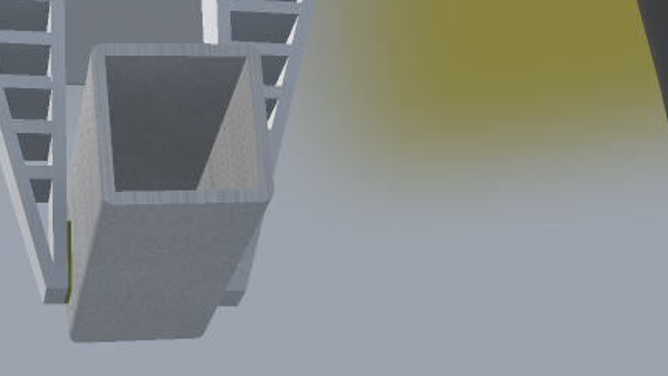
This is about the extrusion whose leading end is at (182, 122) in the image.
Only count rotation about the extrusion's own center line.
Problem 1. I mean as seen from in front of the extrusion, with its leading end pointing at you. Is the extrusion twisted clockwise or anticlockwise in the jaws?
Anticlockwise
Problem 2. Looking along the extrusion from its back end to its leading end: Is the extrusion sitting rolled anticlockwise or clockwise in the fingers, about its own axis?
Clockwise
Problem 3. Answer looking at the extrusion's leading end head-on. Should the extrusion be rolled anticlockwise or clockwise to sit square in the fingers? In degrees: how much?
Clockwise, 2.7°
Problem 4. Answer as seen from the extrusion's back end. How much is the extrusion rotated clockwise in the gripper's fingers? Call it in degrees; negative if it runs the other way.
2.7
